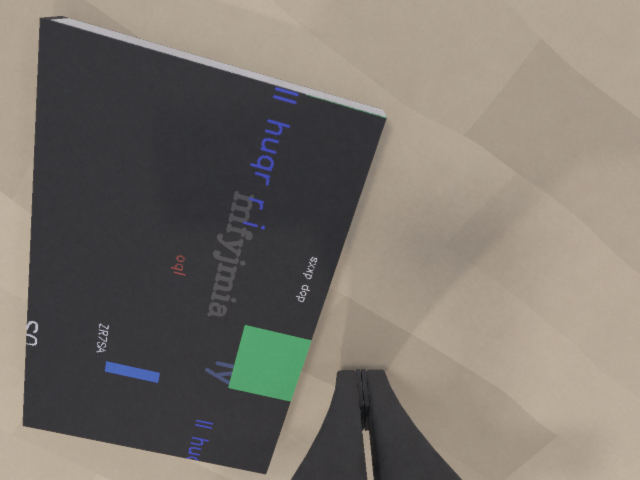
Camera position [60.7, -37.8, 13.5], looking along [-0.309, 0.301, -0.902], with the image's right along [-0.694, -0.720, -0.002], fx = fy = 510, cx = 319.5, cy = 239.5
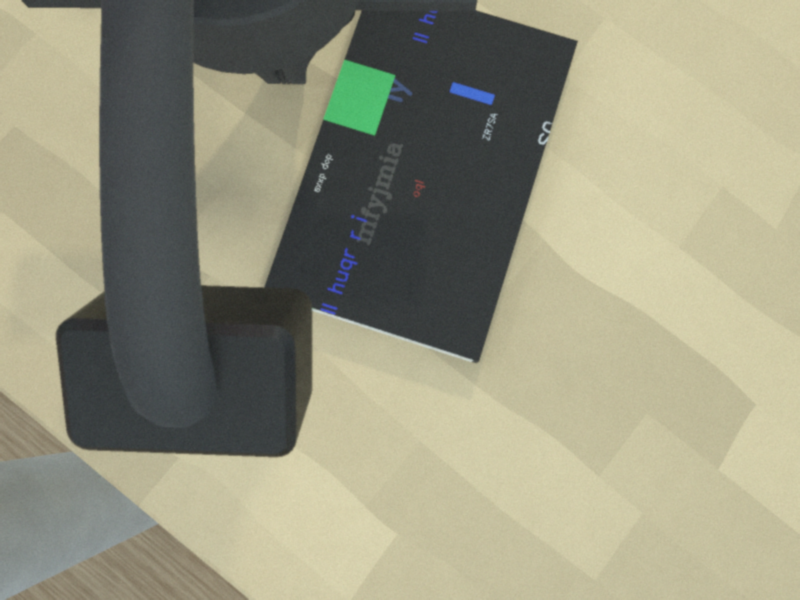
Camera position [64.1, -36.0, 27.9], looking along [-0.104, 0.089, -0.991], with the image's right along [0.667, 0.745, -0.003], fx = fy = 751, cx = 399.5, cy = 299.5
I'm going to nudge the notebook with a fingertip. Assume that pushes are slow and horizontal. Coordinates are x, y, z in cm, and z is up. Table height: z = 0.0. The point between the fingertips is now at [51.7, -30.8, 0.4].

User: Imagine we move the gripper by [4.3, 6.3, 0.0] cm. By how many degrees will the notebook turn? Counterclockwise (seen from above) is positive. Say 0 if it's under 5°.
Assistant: -36

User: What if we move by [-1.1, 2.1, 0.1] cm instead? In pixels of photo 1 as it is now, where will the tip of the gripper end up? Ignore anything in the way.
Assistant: [337, 433]
